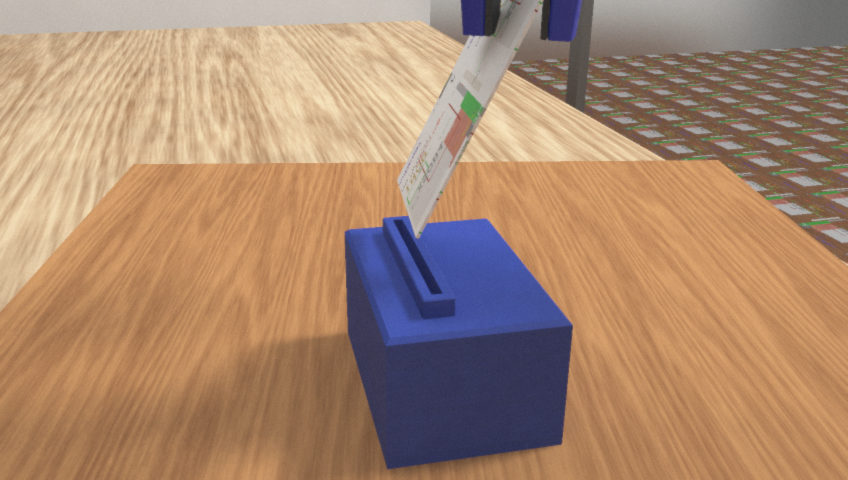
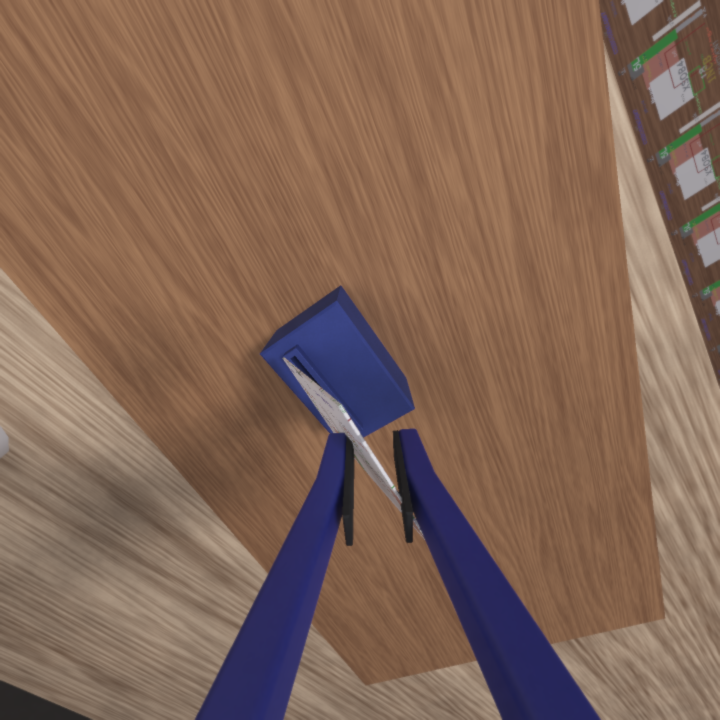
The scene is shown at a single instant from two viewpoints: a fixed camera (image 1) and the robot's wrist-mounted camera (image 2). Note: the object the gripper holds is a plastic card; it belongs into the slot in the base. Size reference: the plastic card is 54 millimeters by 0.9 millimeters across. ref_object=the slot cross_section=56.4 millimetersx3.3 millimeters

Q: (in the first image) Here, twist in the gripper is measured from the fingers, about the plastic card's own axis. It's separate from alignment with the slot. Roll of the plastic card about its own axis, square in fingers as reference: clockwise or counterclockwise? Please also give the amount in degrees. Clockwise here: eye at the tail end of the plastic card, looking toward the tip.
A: Counterclockwise, 27°
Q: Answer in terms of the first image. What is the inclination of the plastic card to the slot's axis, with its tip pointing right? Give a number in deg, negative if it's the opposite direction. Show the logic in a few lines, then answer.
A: Tip at (406, 207)
50 mm back along its center line: (482, 58)
If it were straight, that would be at (406, 41)
The difference has a component of 77.2 px right
At about 3.49 px/mm, that's 77.2 / 3.49 = 22.1 mm
Its tail end leans asin(22.1 / 50) = 26° that way, so its tip points left
=> -26
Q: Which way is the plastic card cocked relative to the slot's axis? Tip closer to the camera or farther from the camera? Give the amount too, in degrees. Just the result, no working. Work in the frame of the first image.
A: Closer, 5°
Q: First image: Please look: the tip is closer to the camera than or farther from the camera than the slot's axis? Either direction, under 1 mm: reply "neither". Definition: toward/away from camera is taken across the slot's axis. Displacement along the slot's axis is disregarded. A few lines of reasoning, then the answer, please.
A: The first image: tip at (406, 207), slot at (415, 253)
The second image: tip at (312, 400), slot at (324, 395)
Let g be the gap along the axis, d the offset away from the first image's camera, and s the offset to the right in the first image
s ≈ -2.7 mm
In the first image it looks 14.1 mm out along the axis: 0.91 g + 0.41 d = 14.1
In the second image it looks 3.7 mm out along the axis: 0.51 g - 0.71 d - 0.48 s = 3.7
Solving: g = 12.9 mm, d = 5.9 mm
=> Farther
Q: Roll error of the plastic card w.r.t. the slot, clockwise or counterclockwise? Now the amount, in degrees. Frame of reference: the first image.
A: Clockwise, 6°
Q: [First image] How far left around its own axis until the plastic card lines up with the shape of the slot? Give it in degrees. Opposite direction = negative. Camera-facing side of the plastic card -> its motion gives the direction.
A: -6
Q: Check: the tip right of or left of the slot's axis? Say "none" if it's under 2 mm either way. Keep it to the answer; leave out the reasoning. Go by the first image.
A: Left
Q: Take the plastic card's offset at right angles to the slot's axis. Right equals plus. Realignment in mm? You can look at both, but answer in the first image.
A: 2.7 mm
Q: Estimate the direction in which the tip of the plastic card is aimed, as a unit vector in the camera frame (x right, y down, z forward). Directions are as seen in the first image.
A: [-0.45, 0.85, 0.28]
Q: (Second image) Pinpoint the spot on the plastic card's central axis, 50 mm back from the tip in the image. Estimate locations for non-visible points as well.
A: (345, 435)
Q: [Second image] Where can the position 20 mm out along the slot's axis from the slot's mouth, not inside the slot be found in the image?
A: (320, 415)
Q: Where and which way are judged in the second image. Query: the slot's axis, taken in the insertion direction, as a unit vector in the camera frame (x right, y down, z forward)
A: [0.00, -0.41, 0.91]
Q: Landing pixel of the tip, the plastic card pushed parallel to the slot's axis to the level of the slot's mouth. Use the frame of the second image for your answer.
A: (315, 388)
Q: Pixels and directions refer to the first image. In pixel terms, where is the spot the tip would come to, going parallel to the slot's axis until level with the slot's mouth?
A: (406, 245)
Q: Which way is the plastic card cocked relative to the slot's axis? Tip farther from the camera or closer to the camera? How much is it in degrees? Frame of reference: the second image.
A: Farther, 20°
